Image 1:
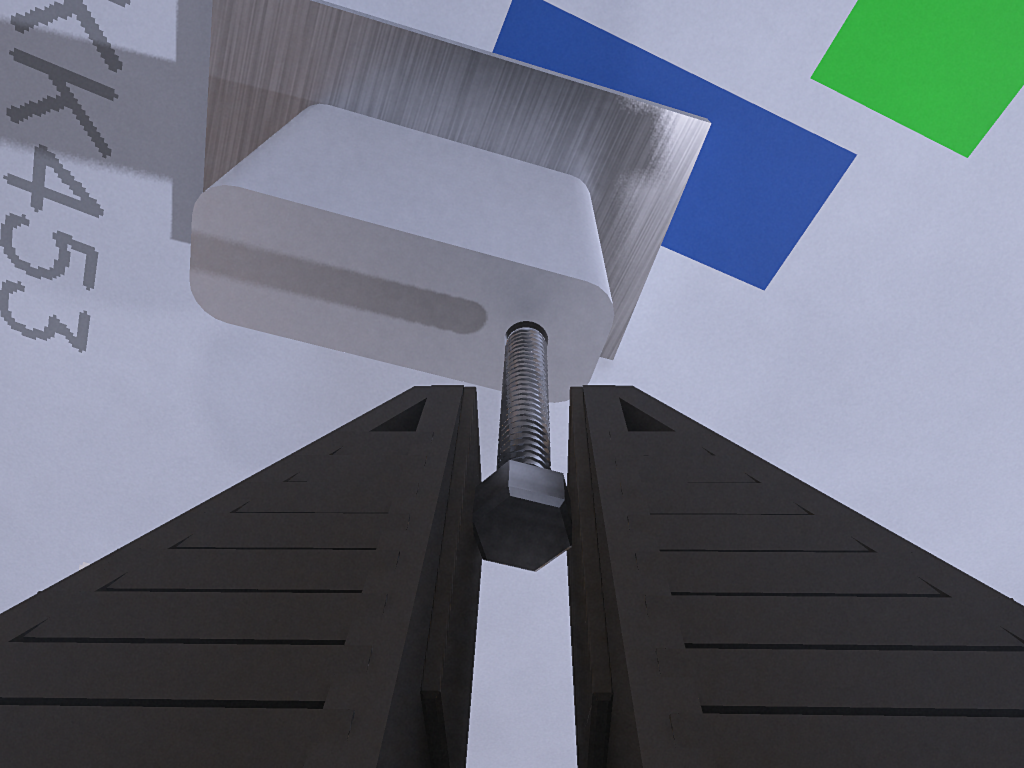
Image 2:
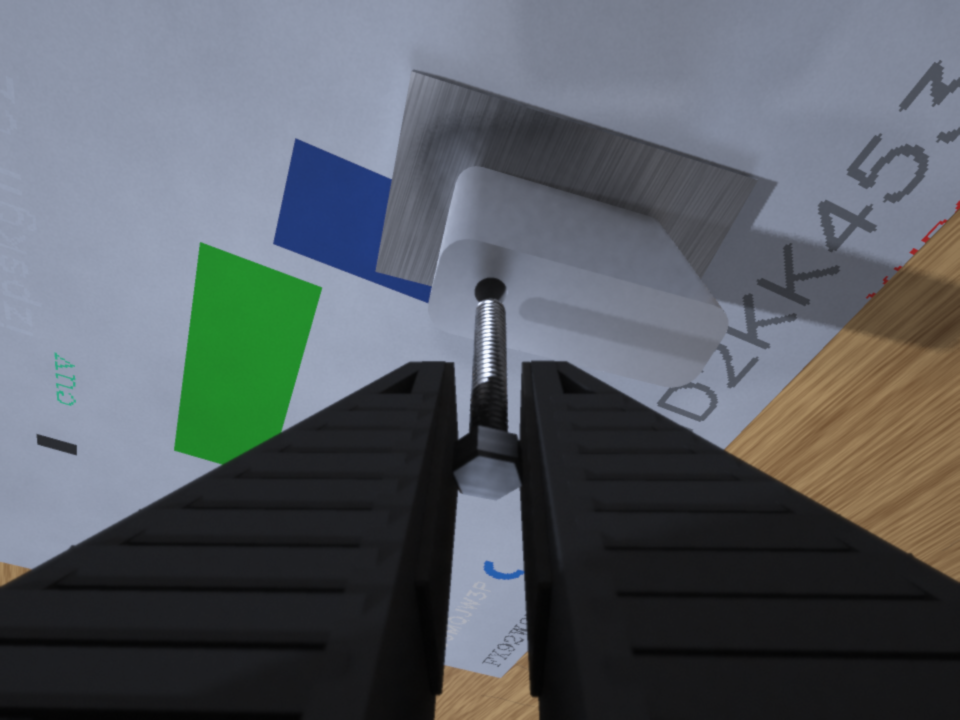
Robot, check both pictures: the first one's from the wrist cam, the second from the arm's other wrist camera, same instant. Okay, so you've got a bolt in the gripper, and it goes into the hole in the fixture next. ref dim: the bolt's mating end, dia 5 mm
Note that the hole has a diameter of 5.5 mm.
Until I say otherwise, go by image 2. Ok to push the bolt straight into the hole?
Not yet. Tilt the bolt's rear end 4° to the near side, pivoting on its leading end. Shift the bolt 1.4 mm to the near side. Then push it straight in.
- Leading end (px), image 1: (526, 345)
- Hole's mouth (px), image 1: (526, 340)
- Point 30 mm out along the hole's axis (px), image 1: (523, 502)
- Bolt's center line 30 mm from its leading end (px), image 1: (523, 501)
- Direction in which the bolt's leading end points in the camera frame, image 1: [0.02, -0.48, 0.88]
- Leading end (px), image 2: (490, 310)
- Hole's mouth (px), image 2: (490, 292)
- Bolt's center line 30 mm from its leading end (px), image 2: (488, 450)
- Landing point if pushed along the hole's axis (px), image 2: (490, 299)
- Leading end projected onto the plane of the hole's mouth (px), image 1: (526, 330)
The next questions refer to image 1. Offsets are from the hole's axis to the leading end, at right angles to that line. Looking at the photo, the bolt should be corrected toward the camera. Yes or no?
No
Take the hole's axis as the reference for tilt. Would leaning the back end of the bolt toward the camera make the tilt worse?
Yes
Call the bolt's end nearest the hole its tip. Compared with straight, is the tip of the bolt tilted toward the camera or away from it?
The tip is tilted 4° away from the camera.
